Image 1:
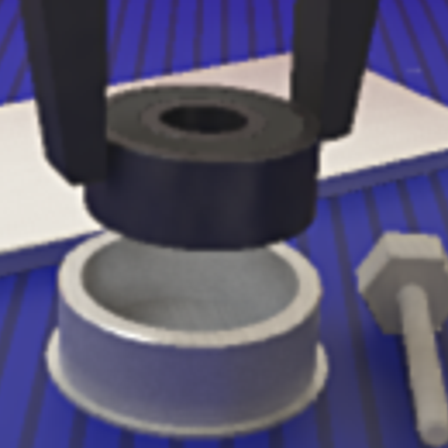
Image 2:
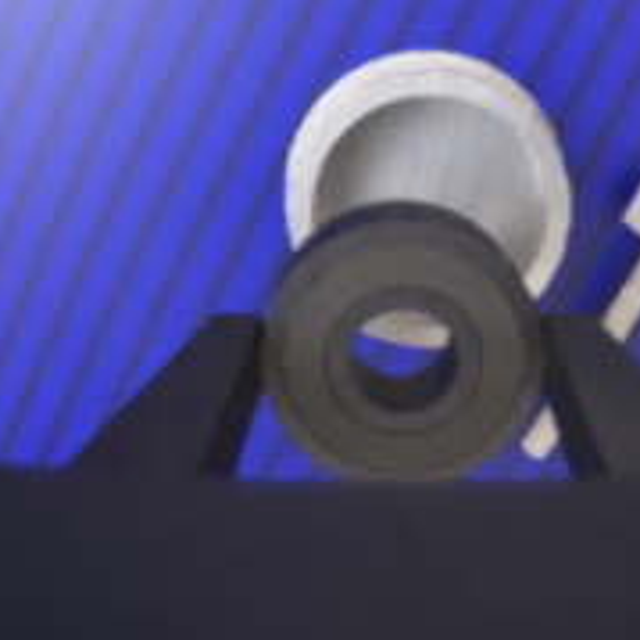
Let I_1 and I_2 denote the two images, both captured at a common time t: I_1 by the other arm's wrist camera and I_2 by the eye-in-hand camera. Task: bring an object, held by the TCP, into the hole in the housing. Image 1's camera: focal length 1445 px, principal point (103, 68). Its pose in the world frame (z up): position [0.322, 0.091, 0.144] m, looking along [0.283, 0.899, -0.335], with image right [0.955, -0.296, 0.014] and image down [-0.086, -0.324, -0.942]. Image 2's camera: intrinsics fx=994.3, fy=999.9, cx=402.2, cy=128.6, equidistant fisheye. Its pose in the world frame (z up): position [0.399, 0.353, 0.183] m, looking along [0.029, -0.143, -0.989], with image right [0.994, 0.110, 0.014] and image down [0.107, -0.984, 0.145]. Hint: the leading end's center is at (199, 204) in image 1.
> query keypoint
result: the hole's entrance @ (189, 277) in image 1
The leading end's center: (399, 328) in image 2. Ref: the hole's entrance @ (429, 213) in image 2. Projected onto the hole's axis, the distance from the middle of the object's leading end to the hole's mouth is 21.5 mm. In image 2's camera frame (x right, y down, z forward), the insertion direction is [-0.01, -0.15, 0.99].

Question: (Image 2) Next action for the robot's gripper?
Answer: Shift the object 6.6 mm right and 12.4 mm towards the camera. Then push it straight in.
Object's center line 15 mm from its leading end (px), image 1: (203, 121)
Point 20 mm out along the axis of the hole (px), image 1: (193, 178)
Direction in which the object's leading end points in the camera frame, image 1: [-0.03, 0.96, 0.29]
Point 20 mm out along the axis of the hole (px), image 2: (435, 244)
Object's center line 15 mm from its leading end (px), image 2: (403, 361)
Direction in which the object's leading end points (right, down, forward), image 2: [-0.04, -0.11, 0.99]
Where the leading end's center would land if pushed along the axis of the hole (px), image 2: (398, 286)
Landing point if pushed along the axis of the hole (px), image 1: (194, 314)
